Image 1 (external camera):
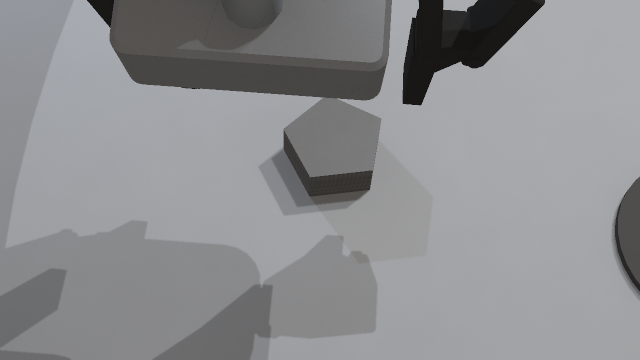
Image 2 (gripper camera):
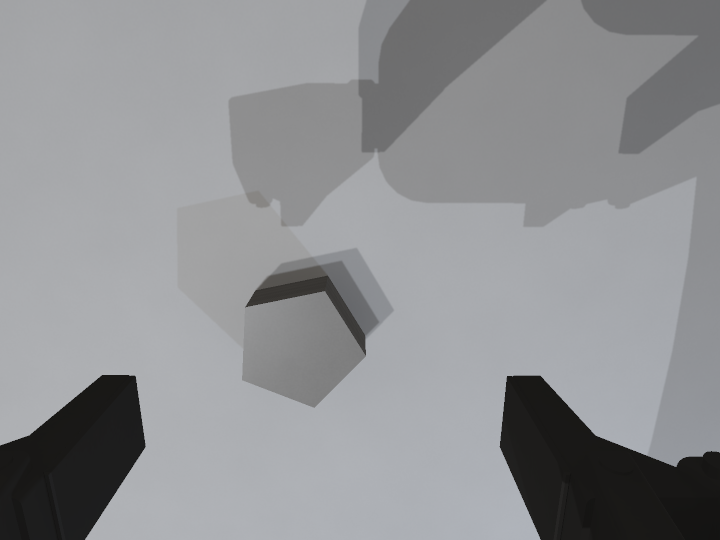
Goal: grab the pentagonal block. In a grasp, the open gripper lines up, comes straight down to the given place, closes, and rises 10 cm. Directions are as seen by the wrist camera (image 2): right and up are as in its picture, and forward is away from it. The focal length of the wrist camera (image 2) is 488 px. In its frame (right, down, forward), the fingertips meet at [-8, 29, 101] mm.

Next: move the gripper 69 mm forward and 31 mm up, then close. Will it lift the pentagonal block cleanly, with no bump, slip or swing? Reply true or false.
false

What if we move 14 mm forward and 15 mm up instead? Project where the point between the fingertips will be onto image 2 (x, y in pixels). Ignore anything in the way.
[327, 332]
